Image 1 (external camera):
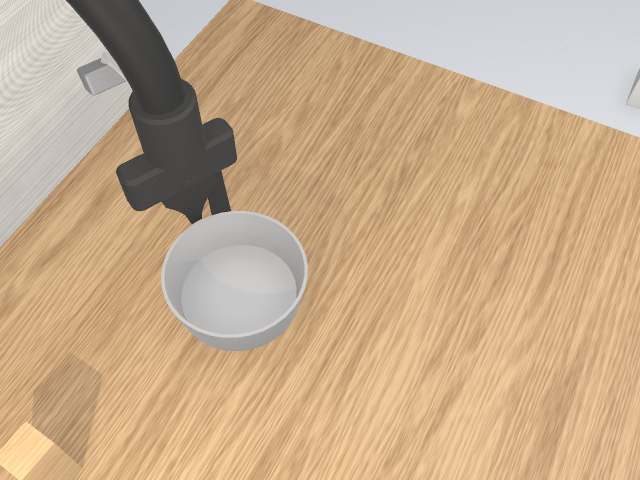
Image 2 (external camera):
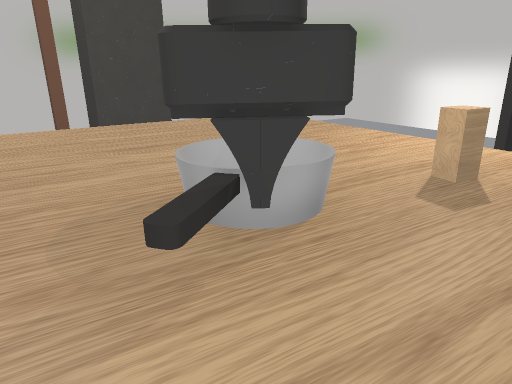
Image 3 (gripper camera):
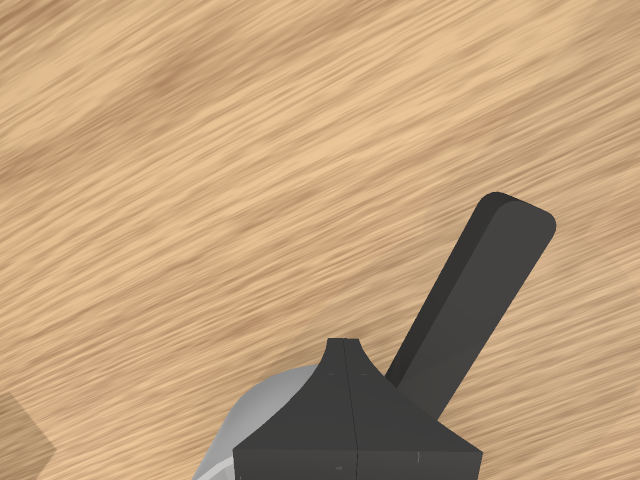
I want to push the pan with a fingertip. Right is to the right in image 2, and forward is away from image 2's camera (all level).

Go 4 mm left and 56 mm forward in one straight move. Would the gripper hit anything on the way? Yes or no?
Yes
